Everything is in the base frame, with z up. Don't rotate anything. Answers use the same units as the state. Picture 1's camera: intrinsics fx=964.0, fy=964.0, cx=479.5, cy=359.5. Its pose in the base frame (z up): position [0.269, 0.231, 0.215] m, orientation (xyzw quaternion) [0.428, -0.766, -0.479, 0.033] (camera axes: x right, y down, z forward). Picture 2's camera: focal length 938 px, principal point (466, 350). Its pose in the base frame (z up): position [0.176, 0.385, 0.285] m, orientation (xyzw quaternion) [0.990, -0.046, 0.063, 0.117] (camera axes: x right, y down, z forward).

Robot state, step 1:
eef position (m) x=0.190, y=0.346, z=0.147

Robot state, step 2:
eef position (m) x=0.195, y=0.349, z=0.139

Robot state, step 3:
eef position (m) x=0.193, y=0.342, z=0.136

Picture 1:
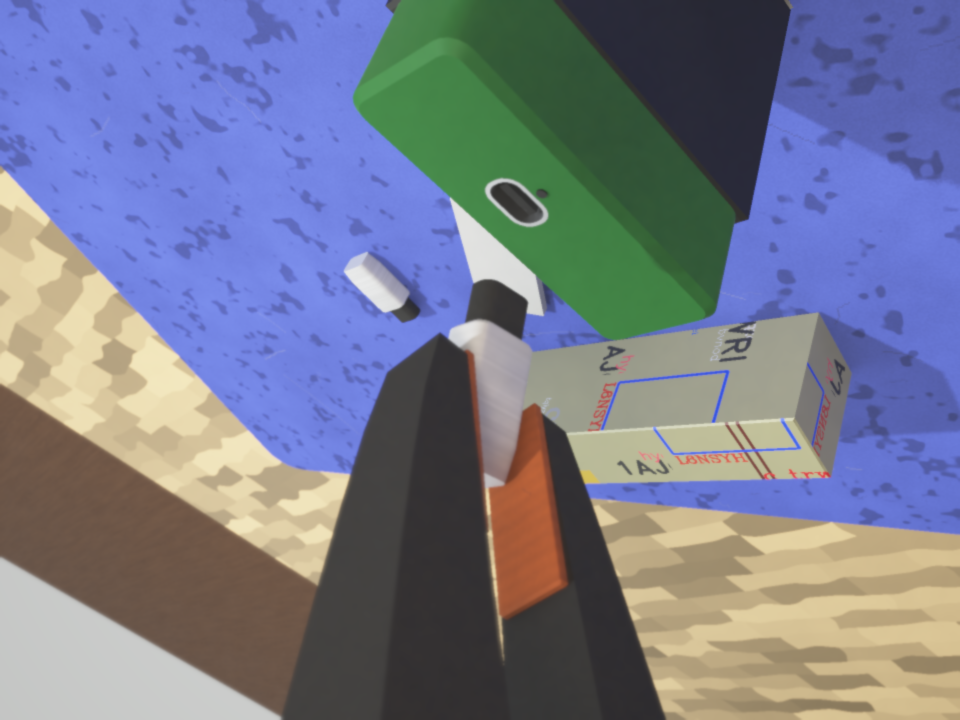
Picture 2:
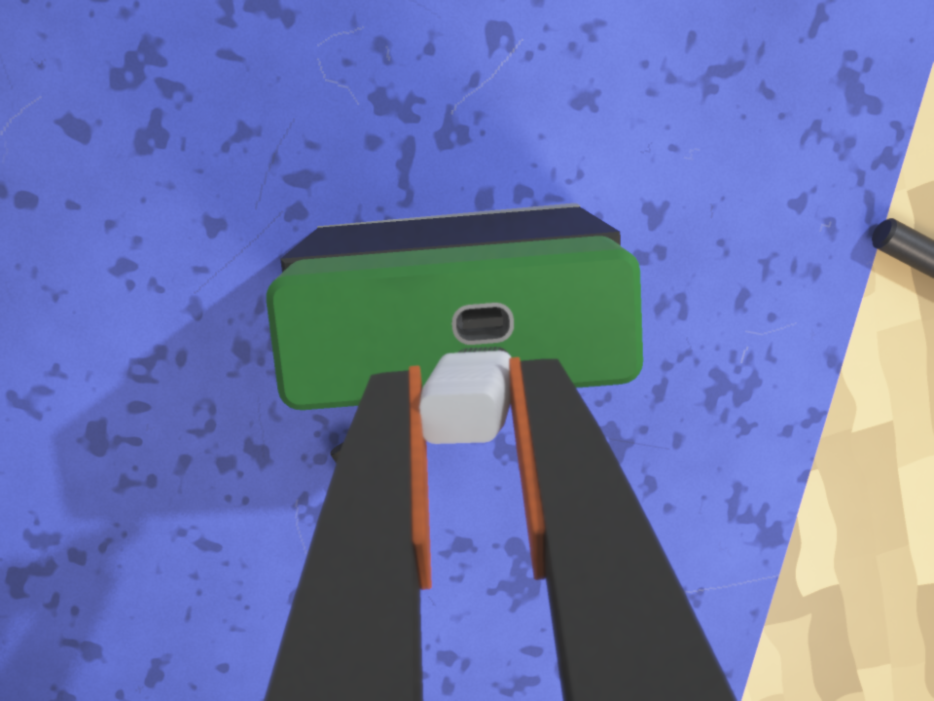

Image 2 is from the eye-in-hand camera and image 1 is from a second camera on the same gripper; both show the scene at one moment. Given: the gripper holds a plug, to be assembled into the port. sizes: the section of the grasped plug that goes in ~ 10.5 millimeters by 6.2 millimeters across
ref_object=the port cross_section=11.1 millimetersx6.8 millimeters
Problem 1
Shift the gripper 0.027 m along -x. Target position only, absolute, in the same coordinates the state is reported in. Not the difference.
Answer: x=0.166, y=0.342, z=0.136
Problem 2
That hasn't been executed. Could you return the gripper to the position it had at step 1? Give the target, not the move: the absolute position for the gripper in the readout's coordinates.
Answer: x=0.190, y=0.346, z=0.147
